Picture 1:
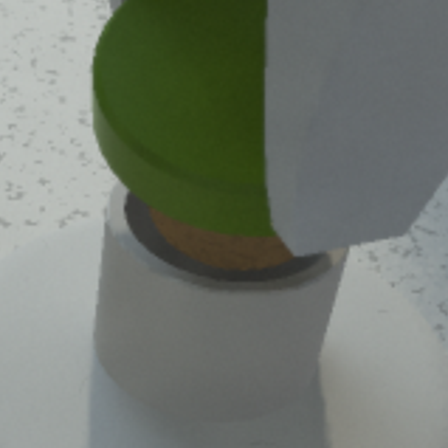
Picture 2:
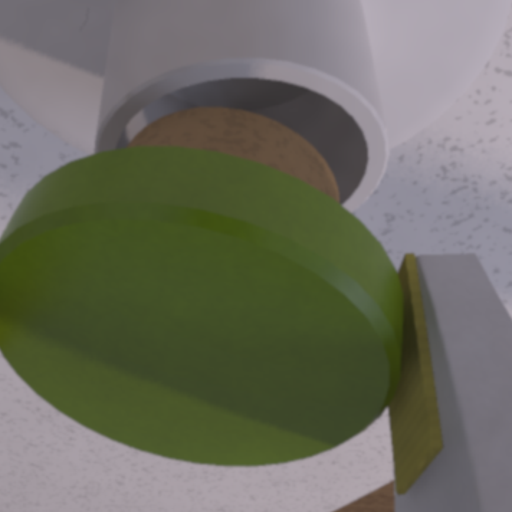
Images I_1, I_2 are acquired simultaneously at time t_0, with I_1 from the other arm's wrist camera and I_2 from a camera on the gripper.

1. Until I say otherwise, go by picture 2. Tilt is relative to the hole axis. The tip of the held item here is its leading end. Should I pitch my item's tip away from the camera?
No.

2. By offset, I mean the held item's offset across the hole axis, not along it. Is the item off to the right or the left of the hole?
It's off to the left.

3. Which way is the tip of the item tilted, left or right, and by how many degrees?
Right, 10 degrees

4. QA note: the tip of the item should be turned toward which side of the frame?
Left

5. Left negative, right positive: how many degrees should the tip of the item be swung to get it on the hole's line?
-10°
